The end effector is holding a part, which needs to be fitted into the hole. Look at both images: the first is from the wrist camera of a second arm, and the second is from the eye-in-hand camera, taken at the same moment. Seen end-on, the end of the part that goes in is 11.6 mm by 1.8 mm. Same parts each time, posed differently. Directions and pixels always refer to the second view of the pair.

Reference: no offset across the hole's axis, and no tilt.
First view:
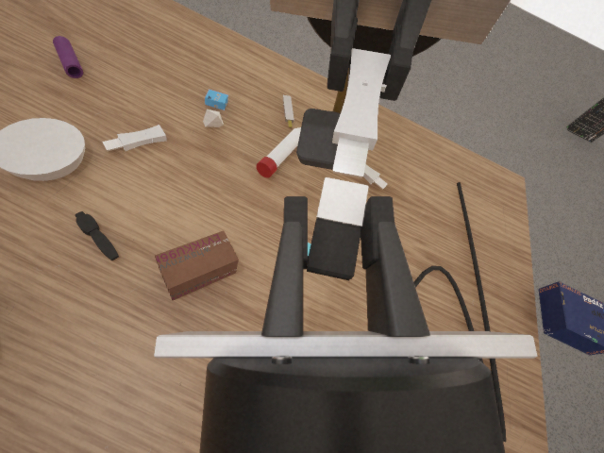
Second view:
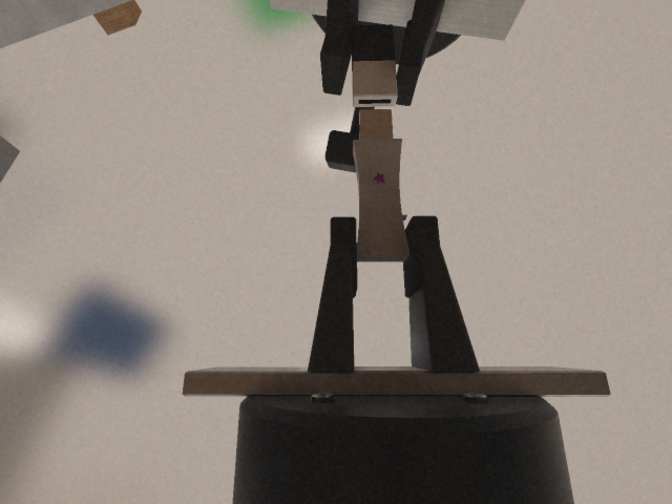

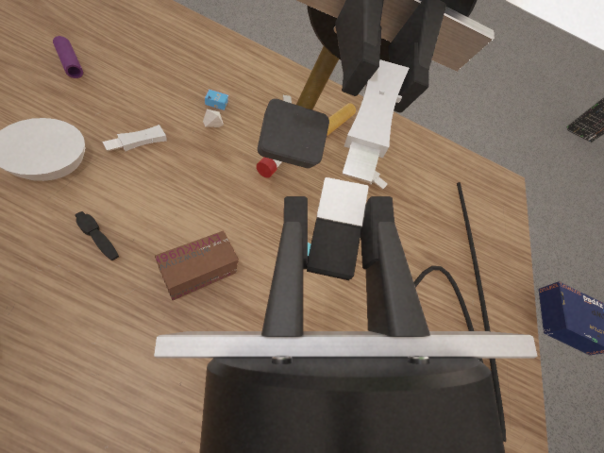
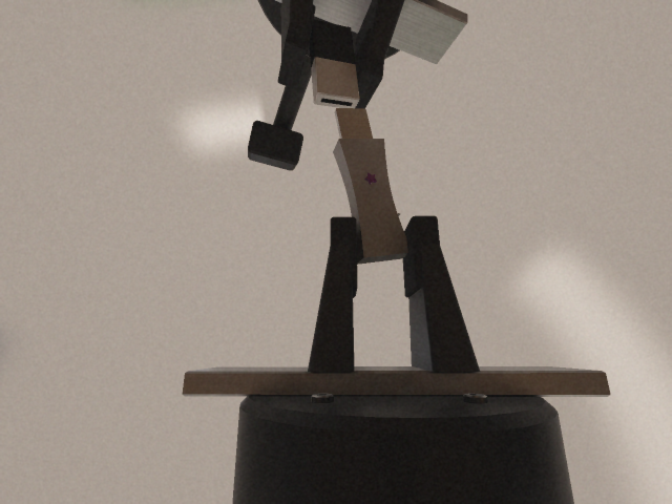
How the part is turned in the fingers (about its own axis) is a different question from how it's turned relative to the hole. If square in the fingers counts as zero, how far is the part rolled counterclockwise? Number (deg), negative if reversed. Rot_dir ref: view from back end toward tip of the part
-17
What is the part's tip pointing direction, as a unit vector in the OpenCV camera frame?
[-0.18, -0.95, 0.25]

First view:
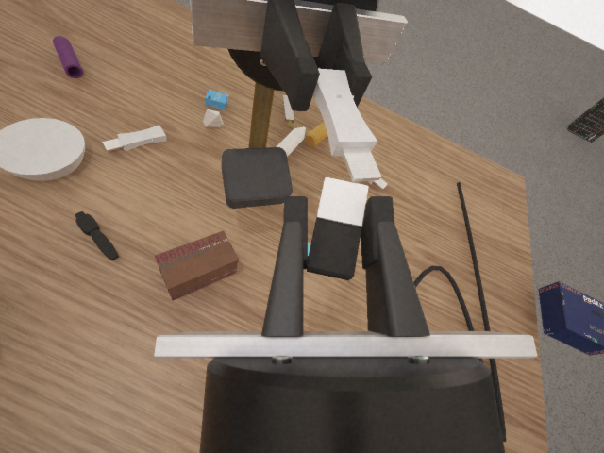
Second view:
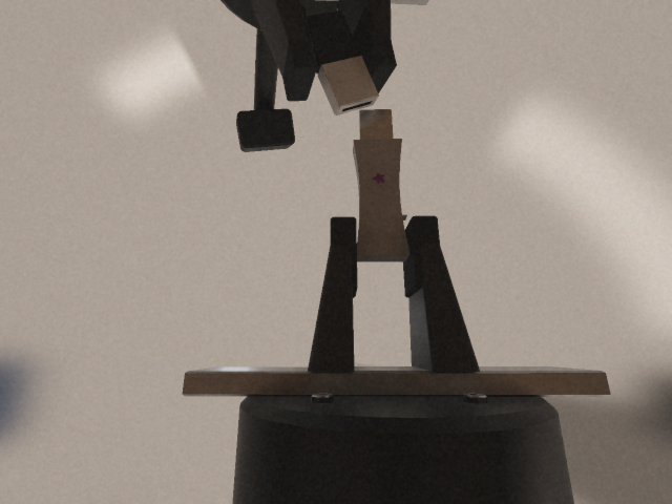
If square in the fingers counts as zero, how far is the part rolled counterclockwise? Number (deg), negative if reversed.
0
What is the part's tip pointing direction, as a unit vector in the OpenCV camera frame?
[0.00, -0.96, 0.29]

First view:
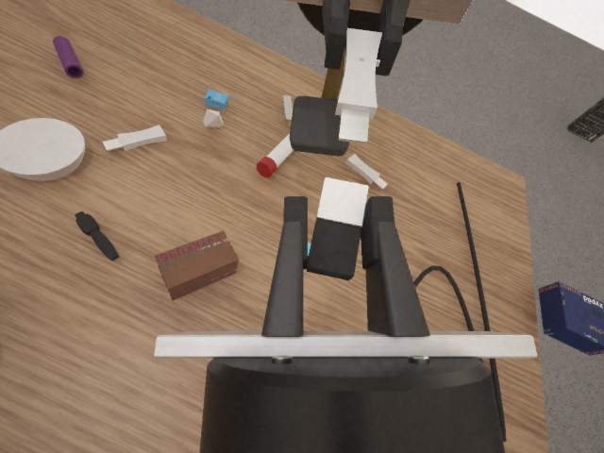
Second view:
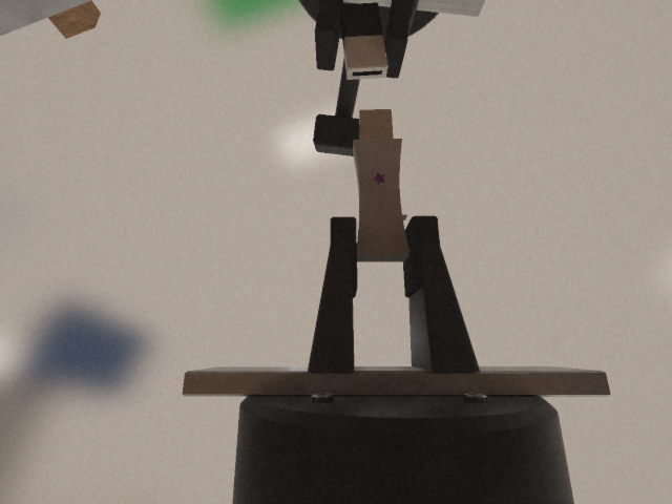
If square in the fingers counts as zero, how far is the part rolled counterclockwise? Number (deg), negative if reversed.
0
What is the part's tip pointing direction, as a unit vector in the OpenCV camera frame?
[0.00, -0.96, 0.29]

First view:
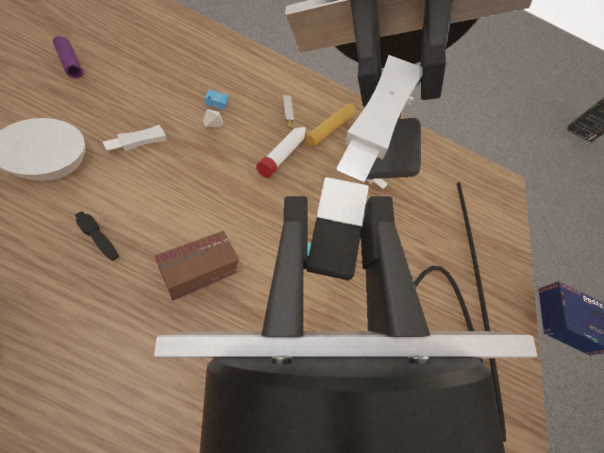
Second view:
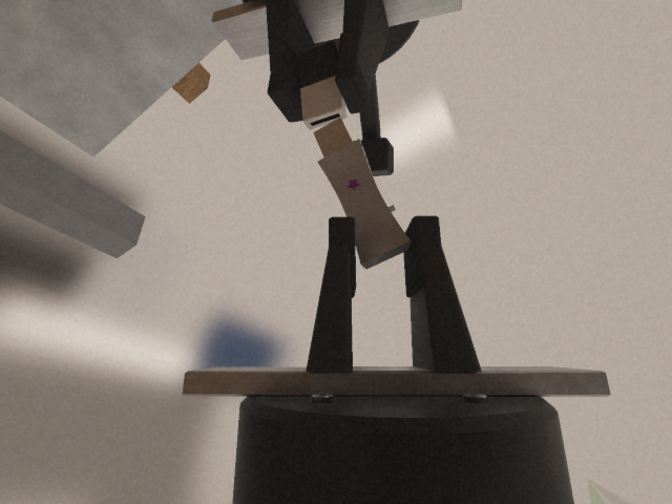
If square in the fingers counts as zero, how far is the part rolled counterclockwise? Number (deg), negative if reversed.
18
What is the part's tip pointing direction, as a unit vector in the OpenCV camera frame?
[-0.35, -0.87, 0.36]

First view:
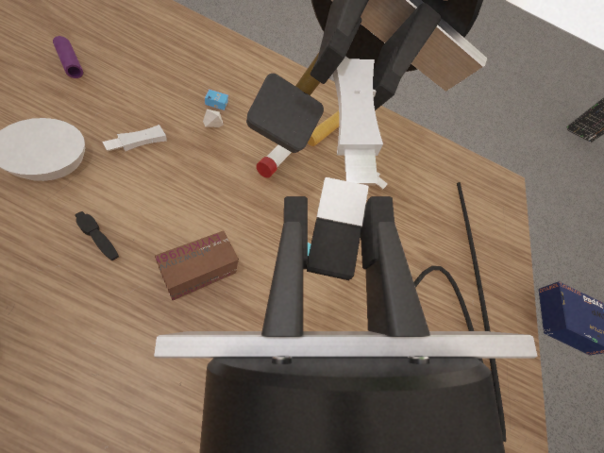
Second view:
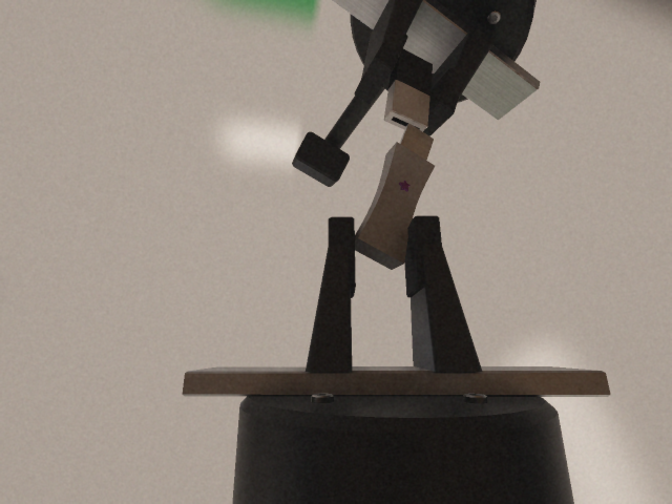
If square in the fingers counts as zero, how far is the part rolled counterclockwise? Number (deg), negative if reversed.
-23
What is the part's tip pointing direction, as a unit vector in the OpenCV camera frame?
[0.36, -0.83, 0.42]
